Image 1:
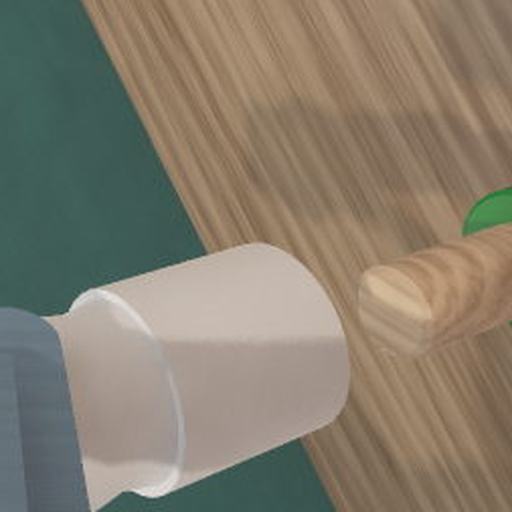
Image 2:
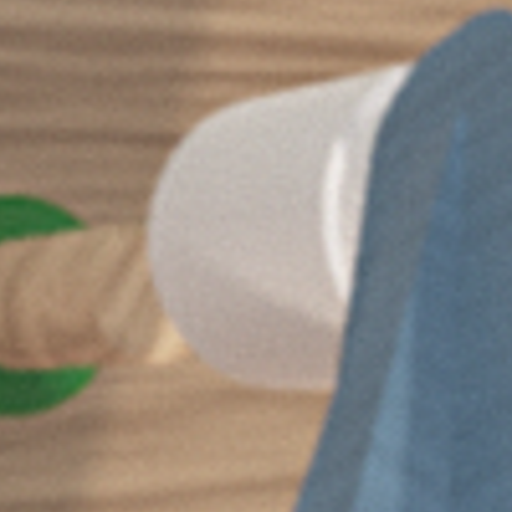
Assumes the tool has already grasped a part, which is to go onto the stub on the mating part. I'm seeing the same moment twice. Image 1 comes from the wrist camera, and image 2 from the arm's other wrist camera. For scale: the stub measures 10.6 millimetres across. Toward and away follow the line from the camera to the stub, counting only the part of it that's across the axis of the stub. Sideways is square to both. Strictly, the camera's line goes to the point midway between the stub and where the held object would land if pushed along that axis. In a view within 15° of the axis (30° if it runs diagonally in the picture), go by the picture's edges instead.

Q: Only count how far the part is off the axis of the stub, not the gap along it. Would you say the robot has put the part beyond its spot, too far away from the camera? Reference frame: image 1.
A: Yes

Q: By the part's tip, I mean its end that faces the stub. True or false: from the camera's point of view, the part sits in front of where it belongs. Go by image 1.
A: False

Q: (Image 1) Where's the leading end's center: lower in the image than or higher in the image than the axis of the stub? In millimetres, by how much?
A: 1.9 mm higher

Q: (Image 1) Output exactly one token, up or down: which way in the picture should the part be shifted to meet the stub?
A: down

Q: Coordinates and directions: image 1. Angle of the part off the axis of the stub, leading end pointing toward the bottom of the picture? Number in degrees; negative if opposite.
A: 0

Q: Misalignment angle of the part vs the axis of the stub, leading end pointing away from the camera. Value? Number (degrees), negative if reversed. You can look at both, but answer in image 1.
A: 0

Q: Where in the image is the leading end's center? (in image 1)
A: (279, 333)

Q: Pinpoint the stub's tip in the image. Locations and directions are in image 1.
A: (388, 314)

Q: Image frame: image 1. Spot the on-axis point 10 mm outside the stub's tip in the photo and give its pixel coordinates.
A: (324, 337)

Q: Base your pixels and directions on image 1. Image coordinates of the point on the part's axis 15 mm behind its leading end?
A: (170, 372)

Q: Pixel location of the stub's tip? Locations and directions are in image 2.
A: (162, 290)

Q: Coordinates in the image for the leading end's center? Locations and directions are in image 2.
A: (277, 243)

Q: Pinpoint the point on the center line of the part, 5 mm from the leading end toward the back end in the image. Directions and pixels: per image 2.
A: (317, 238)

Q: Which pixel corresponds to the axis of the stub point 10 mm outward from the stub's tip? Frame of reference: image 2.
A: (232, 283)

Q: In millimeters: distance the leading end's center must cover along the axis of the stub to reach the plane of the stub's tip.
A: 13.7 mm

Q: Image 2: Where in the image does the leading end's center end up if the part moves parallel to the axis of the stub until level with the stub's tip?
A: (179, 255)

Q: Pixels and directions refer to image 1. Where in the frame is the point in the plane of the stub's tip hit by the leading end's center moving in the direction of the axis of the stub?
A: (367, 302)
